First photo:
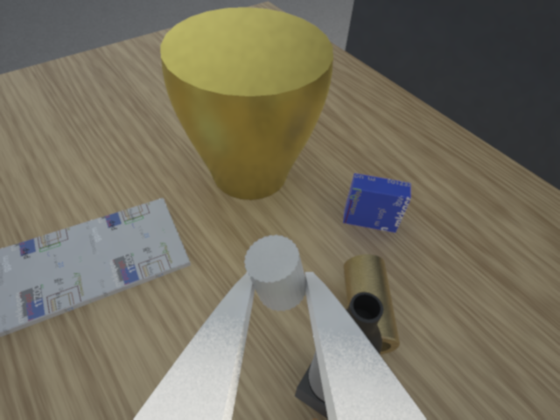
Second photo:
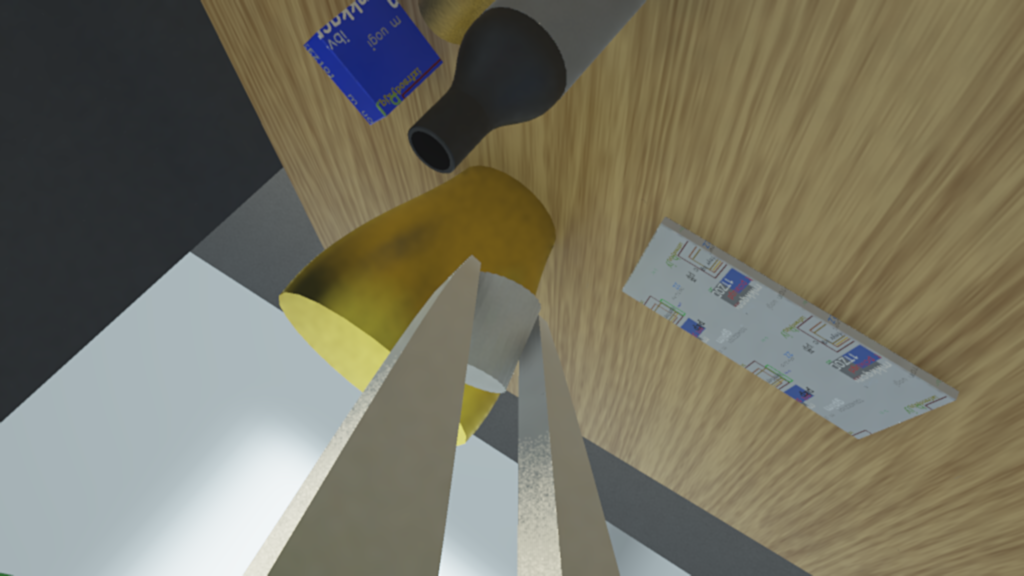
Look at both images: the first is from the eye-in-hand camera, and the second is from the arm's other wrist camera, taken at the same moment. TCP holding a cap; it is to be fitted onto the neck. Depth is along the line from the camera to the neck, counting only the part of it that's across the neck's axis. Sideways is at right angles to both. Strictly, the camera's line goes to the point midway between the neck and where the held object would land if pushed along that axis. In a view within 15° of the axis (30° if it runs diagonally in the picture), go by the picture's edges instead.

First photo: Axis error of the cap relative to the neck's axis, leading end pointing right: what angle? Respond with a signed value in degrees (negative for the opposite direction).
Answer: 12
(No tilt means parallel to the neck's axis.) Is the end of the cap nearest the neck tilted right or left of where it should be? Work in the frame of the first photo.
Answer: right
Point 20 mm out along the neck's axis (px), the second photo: x=377, y=206
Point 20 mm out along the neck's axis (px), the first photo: x=377, y=283
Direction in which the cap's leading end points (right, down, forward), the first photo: [0.18, 0.62, 0.76]
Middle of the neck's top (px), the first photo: x=366, y=306
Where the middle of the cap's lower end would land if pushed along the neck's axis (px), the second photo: x=532, y=256
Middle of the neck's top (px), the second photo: x=430, y=151
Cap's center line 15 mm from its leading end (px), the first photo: x=275, y=268
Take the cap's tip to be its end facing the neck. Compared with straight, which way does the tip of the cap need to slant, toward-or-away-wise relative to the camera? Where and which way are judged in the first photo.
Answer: Toward the camera
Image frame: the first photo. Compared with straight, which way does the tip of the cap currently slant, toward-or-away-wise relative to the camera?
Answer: Away from the camera
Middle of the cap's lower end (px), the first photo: x=282, y=287
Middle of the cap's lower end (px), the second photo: x=504, y=293
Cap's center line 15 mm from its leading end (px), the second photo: x=479, y=346
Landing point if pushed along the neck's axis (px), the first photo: x=280, y=302
